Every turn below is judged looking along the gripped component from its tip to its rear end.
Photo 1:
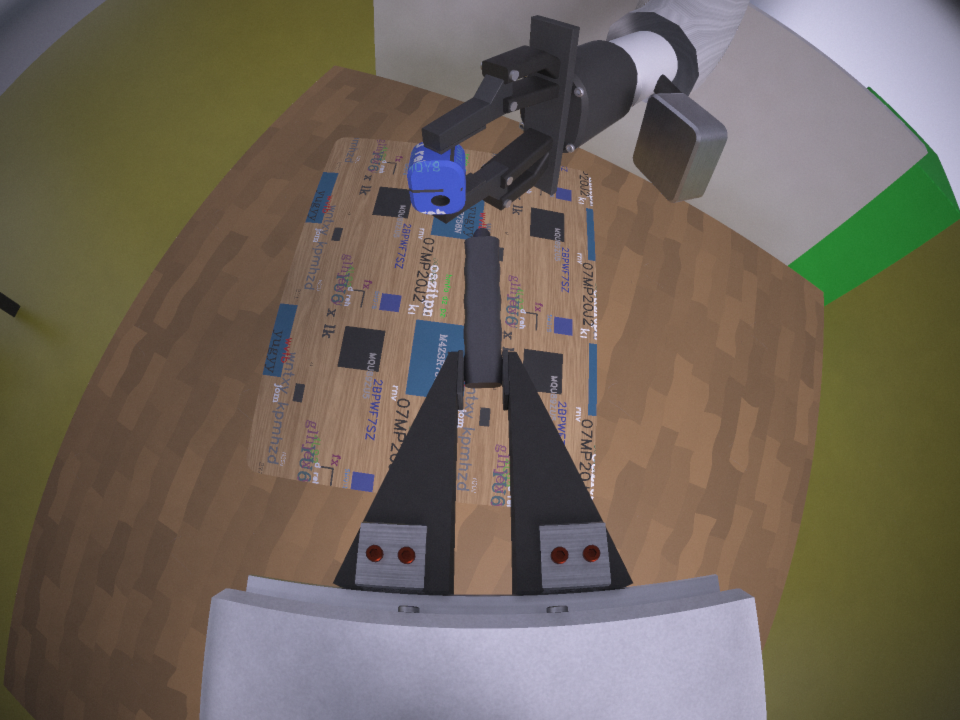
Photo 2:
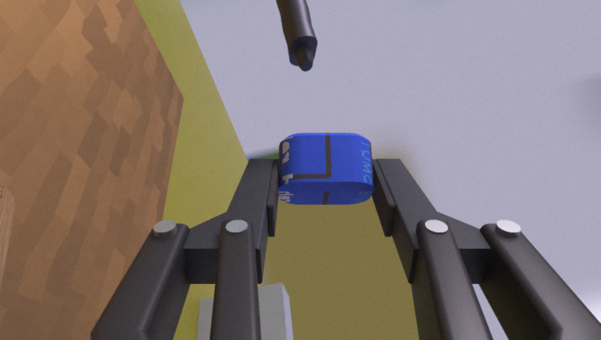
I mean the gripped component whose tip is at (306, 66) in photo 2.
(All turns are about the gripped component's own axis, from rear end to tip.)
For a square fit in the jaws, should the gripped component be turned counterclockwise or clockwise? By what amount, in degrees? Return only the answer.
6° counterclockwise
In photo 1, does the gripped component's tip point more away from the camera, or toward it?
Away
